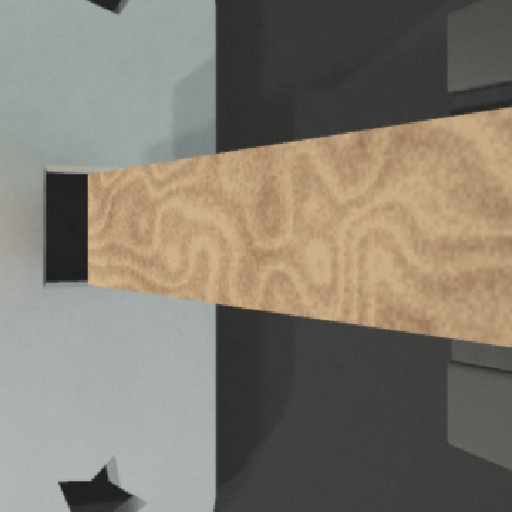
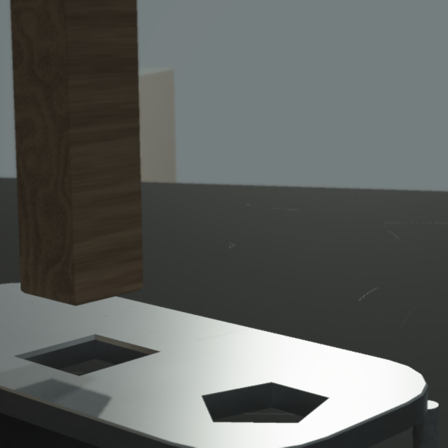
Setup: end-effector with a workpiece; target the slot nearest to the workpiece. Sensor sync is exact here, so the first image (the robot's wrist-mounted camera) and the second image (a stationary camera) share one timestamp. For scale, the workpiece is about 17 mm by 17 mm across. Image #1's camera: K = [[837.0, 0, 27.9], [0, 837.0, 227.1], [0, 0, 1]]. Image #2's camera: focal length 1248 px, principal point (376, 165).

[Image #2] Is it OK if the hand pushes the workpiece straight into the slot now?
Yes. It's lined up and straight, so push it straight in.
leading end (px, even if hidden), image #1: (135, 229)
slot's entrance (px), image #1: (98, 226)
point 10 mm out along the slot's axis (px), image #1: (125, 226)
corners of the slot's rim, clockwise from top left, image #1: (47, 170), (148, 173), (148, 280), (47, 283)
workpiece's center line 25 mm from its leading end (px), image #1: (224, 229)
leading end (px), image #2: (82, 291)
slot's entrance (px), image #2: (87, 353)
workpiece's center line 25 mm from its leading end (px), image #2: (78, 168)
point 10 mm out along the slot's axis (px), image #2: (86, 305)
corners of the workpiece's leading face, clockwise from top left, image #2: (24, 293), (88, 278), (139, 290), (75, 306)
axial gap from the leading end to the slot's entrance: 12.9 mm
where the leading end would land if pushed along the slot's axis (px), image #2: (84, 354)
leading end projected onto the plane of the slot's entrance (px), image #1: (101, 229)

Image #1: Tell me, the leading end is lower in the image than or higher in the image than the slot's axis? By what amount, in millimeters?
0.4 mm lower

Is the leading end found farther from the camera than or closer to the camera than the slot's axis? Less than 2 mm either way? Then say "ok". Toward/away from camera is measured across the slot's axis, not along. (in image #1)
ok

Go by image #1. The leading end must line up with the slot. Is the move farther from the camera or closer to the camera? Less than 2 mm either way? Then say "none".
none
